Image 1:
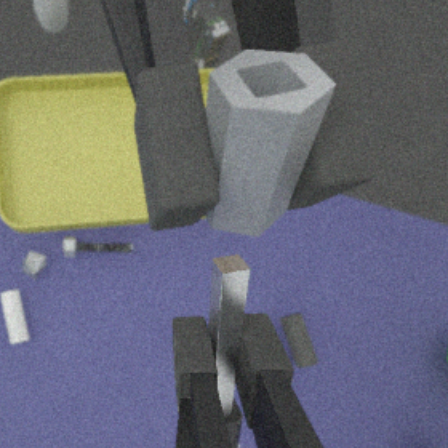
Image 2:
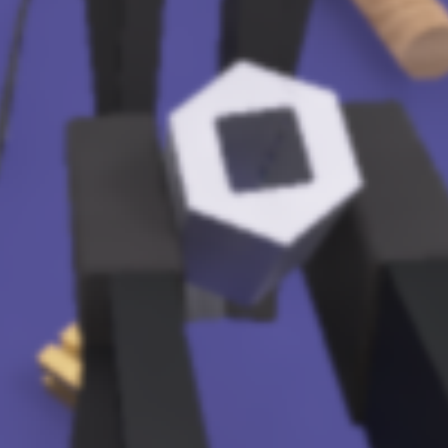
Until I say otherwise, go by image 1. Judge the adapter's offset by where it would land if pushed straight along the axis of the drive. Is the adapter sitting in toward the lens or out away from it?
in
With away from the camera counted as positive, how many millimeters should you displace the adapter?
9.3 mm
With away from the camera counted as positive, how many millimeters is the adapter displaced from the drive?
-9.3 mm
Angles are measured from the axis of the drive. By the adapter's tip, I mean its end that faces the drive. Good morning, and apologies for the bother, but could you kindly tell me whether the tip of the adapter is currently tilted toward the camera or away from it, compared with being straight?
Away
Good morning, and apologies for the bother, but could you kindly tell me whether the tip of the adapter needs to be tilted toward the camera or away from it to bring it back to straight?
Toward
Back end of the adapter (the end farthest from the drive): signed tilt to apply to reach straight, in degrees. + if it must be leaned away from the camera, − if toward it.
21.2°
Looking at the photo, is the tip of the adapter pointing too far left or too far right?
It's pointing too far left.
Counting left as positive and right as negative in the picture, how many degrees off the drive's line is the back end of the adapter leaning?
-5.5°
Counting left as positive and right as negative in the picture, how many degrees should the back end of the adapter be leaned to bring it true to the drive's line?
5.5°
